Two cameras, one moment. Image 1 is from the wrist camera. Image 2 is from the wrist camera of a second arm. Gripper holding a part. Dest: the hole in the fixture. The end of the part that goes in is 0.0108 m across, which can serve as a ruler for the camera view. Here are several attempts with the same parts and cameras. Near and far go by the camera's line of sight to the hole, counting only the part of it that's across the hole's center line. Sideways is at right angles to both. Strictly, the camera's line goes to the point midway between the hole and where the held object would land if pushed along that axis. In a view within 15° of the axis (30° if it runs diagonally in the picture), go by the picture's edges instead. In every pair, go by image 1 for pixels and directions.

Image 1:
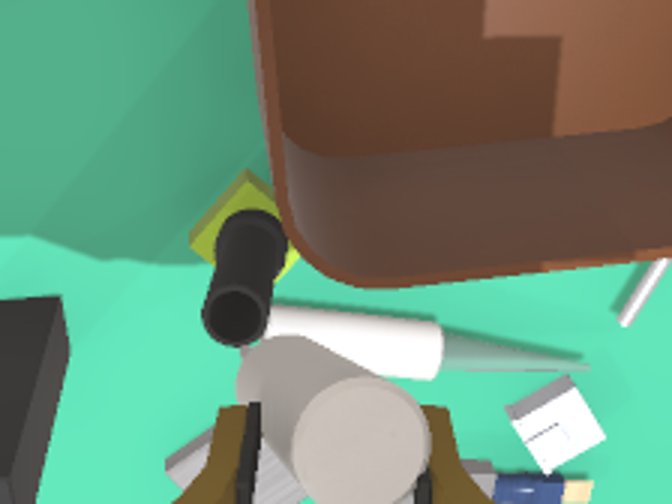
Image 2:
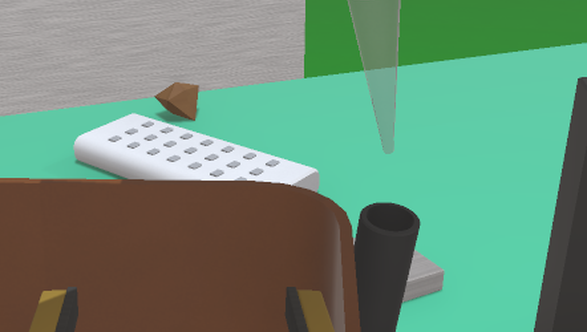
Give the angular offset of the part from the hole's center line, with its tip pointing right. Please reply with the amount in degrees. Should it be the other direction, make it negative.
-9

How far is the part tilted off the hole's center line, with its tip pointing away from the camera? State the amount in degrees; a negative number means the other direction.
17

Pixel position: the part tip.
(244, 350)

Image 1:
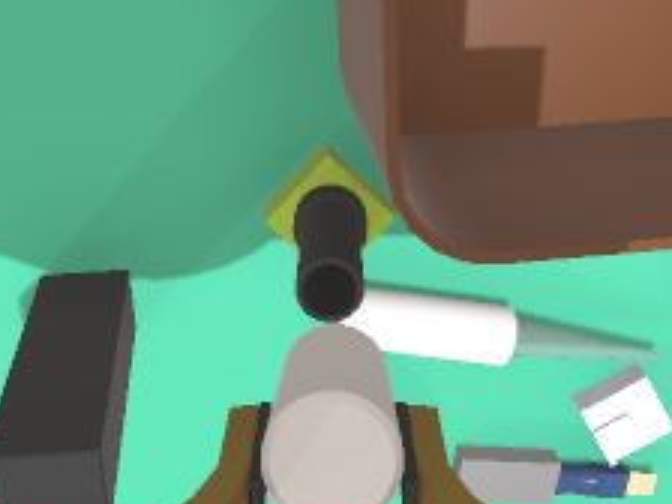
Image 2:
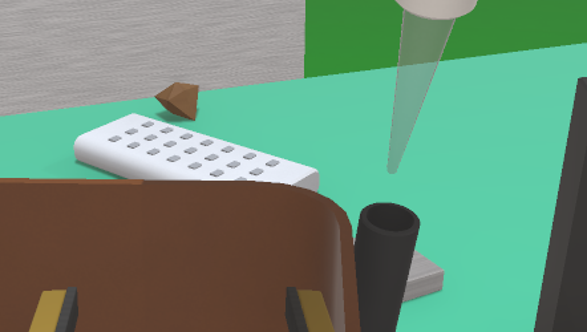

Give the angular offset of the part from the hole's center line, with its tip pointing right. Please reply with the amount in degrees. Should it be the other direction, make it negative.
1

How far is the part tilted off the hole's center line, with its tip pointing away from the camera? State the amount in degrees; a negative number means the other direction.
11

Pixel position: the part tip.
(336, 326)

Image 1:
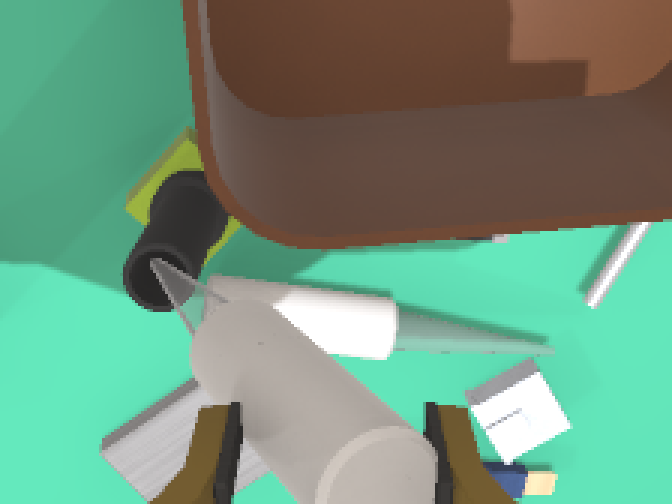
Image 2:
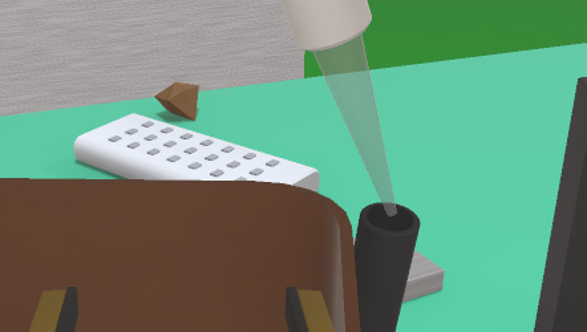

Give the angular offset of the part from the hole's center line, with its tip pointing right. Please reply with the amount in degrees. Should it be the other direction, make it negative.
-22

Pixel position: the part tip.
(155, 262)

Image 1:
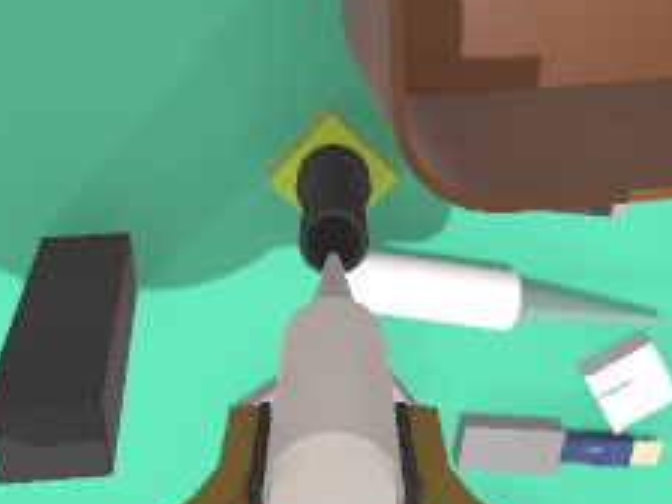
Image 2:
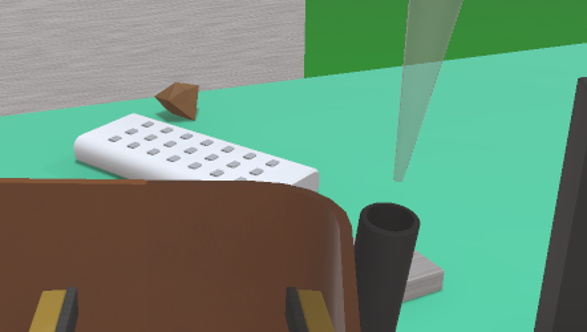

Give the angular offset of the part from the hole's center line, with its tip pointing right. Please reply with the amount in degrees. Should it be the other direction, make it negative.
0

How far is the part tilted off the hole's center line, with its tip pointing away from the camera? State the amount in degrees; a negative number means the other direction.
0

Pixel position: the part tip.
(333, 258)

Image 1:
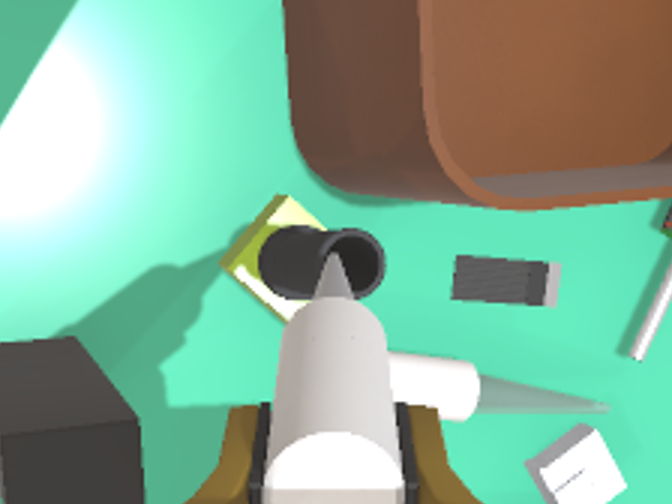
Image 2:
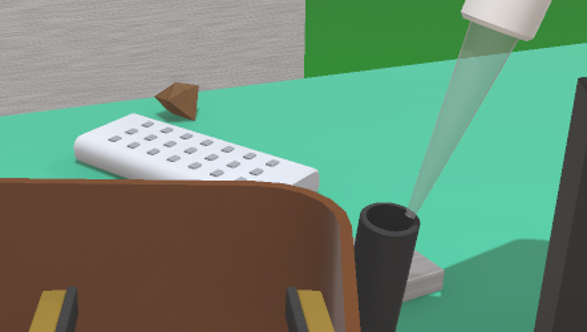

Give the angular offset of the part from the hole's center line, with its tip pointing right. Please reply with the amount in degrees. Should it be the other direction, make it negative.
13

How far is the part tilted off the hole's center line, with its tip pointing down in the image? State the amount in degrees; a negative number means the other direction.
-17

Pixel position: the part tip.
(333, 258)
